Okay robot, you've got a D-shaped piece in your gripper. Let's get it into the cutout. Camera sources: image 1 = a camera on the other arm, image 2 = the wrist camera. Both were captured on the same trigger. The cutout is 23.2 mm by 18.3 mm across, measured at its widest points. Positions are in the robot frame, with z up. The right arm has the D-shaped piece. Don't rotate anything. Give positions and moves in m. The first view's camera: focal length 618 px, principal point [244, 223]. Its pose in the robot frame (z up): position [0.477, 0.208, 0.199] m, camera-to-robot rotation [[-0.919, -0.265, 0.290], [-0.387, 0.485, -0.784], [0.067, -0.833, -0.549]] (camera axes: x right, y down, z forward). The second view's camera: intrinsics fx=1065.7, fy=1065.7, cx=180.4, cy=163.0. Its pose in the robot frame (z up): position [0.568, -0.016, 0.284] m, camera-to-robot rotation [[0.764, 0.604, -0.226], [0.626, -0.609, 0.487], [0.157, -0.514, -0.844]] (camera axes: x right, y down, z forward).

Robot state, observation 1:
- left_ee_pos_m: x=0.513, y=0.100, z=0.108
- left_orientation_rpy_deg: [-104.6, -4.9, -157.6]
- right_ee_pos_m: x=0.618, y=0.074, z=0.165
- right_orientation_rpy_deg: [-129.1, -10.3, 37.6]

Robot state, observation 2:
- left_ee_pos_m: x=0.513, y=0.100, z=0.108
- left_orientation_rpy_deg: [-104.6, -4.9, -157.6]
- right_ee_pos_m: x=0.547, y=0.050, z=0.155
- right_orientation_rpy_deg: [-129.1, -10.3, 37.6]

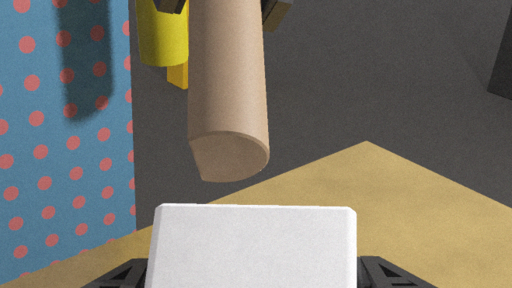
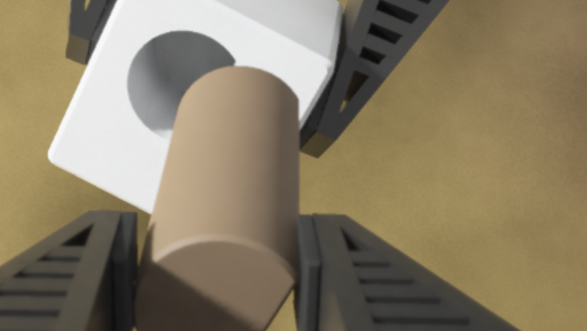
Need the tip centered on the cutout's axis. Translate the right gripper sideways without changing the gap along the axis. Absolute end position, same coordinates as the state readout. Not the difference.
x=0.536, y=0.044, z=0.152
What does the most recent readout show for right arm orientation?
[-129.1, -10.3, 37.6]
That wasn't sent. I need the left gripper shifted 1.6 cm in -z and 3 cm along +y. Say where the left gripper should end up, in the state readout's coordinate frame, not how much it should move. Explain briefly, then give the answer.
Now at x=0.513, y=0.100, z=0.108
Move by x=0.000, y=0.030, z=-0.016
x: 0.513 + 0.000 = 0.513
y: 0.100 + 0.030 = 0.130
z: 0.108 - 0.016 = 0.092
=> x=0.513, y=0.130, z=0.092
